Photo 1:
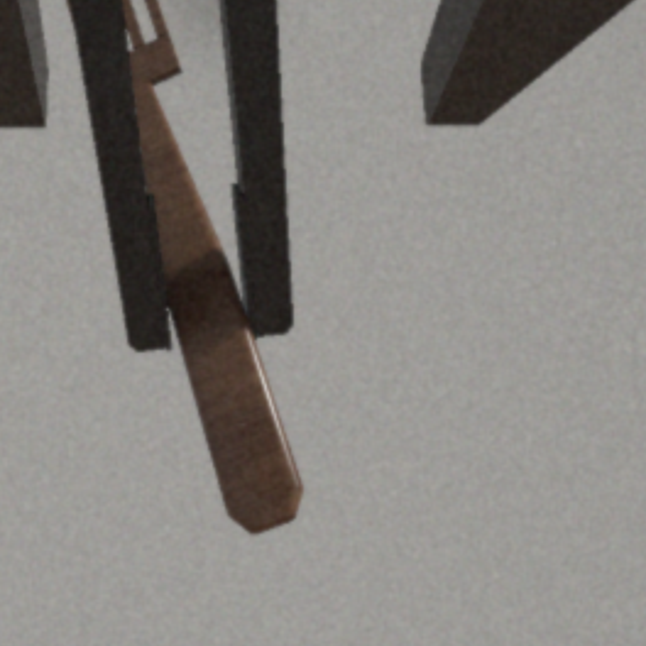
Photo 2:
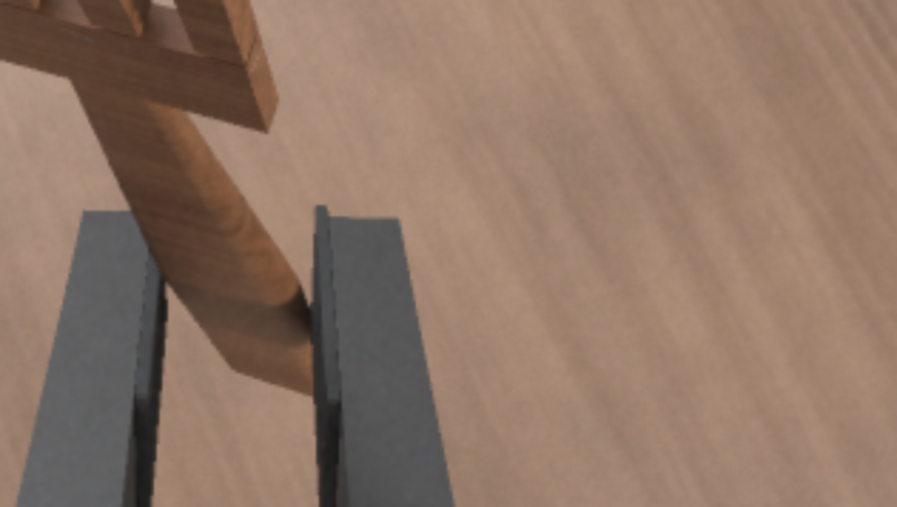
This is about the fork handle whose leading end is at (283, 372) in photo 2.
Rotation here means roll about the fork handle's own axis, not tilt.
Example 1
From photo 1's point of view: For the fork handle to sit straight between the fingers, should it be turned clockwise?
Yes

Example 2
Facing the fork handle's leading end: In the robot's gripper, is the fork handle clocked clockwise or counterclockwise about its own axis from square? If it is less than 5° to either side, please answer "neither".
Counterclockwise

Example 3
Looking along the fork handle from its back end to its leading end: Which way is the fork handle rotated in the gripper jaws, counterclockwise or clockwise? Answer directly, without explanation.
Clockwise

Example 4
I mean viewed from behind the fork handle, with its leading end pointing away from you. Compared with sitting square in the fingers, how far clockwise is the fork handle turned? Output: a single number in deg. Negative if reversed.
17
